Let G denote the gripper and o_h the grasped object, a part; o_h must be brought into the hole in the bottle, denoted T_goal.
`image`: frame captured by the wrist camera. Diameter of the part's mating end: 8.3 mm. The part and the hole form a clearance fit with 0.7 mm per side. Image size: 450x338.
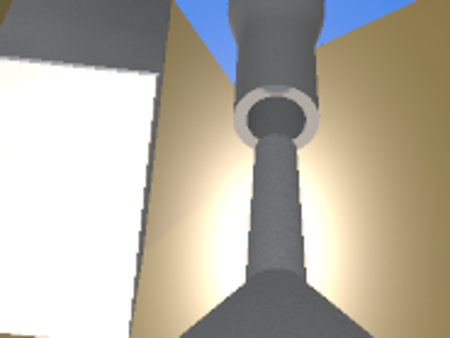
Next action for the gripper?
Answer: It's lined up and straight, so slide it straight in.
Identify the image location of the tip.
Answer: (275, 151)
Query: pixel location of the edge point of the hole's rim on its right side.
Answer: (306, 120)
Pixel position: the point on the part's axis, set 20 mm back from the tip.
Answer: (275, 250)
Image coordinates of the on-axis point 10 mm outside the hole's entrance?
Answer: (276, 163)
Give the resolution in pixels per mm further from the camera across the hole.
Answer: 5.0
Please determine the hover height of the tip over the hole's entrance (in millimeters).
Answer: 6.9
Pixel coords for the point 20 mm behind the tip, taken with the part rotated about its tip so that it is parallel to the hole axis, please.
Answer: (275, 250)
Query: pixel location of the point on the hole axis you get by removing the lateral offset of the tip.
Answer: (276, 149)
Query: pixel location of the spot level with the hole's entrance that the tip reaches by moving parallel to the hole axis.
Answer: (275, 122)
